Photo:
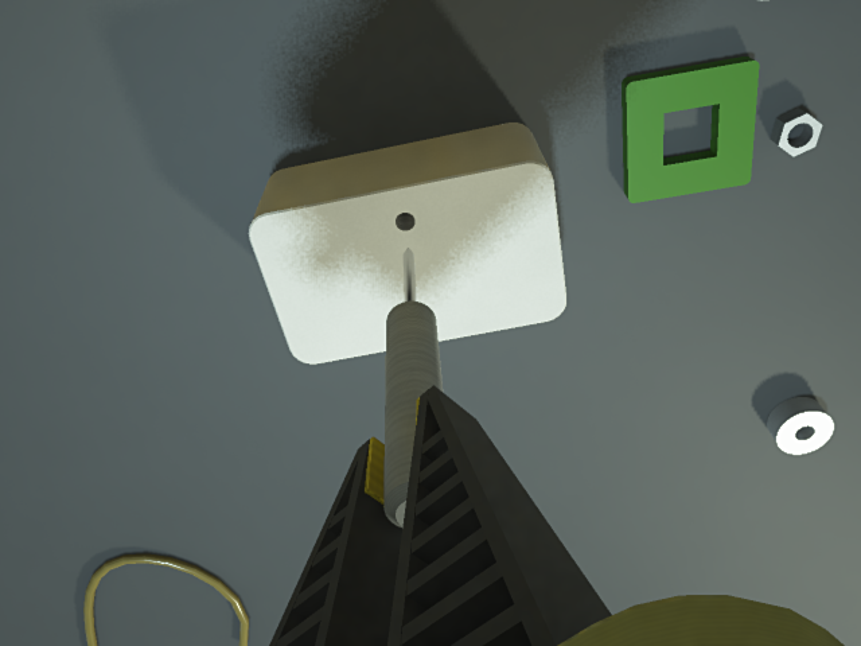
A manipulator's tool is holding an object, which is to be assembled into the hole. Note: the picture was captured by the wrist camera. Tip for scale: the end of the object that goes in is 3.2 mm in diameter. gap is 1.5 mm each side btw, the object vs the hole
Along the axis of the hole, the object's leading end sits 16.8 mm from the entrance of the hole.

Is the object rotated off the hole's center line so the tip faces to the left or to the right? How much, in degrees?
0.4° left

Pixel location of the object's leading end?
x=408, y=248

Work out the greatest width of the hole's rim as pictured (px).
20

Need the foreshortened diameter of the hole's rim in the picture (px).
18

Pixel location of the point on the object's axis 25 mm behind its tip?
x=410, y=291

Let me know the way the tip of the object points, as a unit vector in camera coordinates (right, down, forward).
[-0.04, -0.53, 0.85]

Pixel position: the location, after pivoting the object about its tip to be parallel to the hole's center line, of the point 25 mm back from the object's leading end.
x=409, y=291

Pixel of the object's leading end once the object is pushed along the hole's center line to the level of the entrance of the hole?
x=407, y=223
